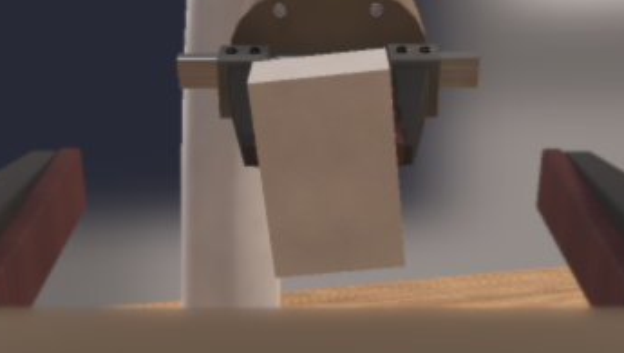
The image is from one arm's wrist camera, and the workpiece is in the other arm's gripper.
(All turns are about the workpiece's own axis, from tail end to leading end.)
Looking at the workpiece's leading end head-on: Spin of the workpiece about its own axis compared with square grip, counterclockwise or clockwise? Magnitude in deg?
6° counterclockwise
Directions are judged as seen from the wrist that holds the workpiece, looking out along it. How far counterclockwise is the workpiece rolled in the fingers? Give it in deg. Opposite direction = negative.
-6
